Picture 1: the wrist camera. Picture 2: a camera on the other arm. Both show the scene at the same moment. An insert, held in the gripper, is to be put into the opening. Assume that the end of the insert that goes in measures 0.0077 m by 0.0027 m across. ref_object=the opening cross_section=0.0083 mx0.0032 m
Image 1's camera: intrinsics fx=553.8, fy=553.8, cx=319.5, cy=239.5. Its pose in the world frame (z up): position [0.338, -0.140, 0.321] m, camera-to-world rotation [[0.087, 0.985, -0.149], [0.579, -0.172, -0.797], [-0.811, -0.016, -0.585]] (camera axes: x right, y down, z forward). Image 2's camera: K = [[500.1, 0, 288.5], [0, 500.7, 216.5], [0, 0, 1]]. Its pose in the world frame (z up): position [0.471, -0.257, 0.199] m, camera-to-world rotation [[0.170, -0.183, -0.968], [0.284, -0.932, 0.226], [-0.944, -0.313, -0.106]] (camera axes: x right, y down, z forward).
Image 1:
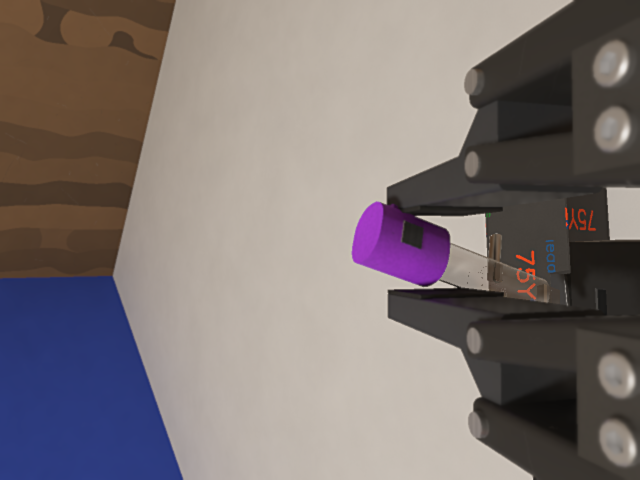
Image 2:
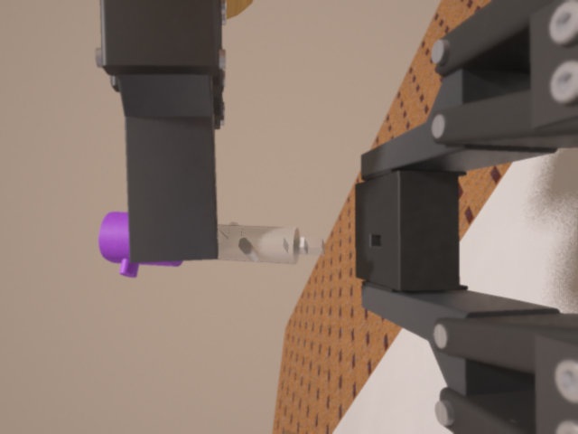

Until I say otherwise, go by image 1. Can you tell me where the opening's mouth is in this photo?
(601, 303)
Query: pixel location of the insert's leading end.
(556, 303)
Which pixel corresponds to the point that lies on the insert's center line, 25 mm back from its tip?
(487, 277)
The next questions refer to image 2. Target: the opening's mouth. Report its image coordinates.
(374, 240)
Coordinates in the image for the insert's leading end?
(323, 247)
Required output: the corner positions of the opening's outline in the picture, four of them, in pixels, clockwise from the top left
(369, 234), (380, 235), (380, 247), (369, 246)
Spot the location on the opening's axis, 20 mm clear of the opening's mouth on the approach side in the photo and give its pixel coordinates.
(304, 241)
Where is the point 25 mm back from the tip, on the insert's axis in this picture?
(236, 243)
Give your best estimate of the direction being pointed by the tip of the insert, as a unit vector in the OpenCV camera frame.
[0.98, 0.03, -0.19]
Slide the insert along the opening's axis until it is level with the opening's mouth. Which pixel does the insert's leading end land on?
(373, 246)
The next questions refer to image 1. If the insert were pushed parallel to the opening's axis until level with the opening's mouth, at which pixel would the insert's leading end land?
(596, 300)
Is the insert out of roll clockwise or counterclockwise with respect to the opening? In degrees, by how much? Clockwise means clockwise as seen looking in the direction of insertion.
18 deg counterclockwise
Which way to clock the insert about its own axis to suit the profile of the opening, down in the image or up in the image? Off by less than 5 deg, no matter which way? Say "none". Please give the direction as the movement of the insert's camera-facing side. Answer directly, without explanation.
down
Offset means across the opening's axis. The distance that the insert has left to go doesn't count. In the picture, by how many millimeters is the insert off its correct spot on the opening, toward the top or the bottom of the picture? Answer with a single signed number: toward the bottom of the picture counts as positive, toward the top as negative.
-1.3 mm
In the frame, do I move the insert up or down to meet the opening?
down
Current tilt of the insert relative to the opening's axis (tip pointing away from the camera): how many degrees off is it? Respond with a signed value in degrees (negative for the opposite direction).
6
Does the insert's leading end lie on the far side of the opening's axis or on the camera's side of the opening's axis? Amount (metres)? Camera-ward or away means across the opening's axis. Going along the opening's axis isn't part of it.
0.0015 m to the far side
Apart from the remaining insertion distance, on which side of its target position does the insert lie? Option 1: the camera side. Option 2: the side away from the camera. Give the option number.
2
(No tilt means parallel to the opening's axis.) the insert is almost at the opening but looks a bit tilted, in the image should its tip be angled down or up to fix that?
its tip should be angled up.
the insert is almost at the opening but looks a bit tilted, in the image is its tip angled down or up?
its tip is angled down.
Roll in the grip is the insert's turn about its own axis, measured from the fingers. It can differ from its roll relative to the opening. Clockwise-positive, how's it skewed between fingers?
-17°
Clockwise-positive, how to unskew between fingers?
+17°
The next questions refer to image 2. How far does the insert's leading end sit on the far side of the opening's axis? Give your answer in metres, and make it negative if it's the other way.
0.0010
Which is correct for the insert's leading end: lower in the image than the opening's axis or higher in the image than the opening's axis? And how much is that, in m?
0.0017 m lower
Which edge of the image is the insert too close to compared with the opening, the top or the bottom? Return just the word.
bottom
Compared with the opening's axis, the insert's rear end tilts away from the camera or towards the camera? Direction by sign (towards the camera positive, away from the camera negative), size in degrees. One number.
-21
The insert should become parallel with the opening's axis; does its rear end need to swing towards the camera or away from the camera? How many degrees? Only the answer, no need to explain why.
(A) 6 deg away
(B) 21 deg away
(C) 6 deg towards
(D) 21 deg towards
D
